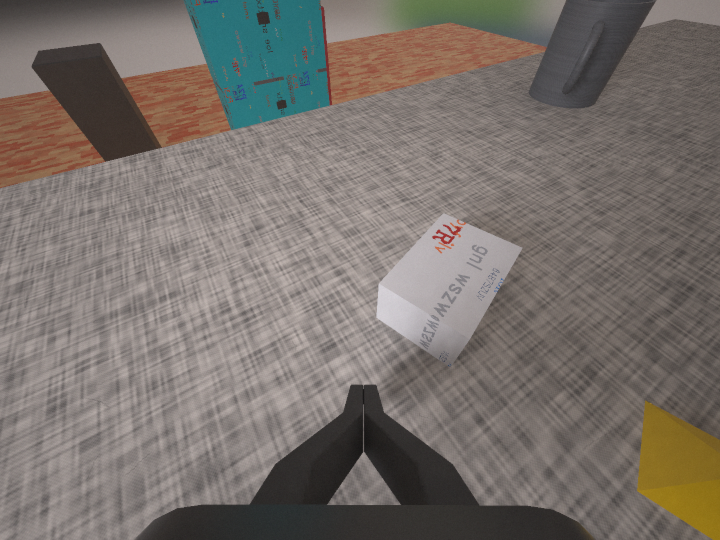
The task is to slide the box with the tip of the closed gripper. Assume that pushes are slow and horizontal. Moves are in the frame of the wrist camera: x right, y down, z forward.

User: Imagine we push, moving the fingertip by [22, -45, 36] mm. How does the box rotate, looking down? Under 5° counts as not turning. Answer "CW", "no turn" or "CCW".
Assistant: CW

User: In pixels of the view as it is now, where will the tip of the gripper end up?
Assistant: [399, 298]

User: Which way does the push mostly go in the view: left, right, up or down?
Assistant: up

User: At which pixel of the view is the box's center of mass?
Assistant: [446, 284]
